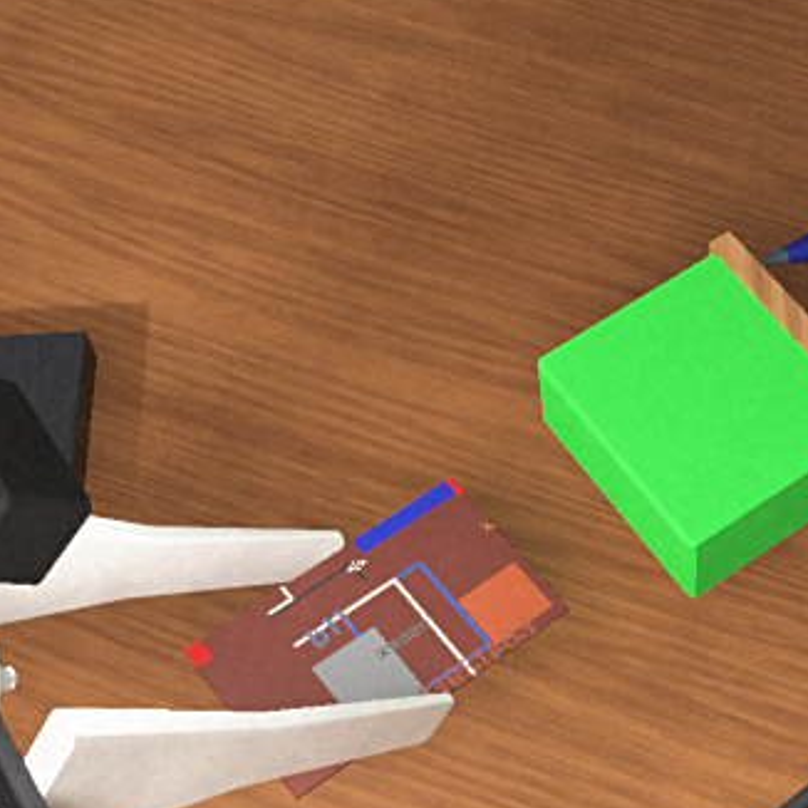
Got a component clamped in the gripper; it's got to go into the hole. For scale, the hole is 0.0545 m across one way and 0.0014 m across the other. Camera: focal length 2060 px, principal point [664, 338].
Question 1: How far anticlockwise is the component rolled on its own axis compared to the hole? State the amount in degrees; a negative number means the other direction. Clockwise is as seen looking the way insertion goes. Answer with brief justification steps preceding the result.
Across its tip, its midline runs from [454, 481] to [566, 605]
Matched to the hole, that would run from [453, 478] to [566, 608]
So it's rolled about 3° anticlockwise
Answer: 3

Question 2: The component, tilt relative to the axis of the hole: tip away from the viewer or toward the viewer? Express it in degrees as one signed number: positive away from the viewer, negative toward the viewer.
4

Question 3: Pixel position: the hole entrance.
[618, 493]

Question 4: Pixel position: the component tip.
[509, 542]

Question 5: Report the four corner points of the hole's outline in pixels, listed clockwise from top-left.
[564, 427], [674, 560], [674, 562], [564, 429]

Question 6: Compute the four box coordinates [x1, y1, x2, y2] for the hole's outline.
[564, 427, 674, 562]

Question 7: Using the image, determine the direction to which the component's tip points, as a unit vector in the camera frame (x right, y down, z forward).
[0.78, -0.50, 0.38]

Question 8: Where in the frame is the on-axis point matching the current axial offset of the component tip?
[516, 558]
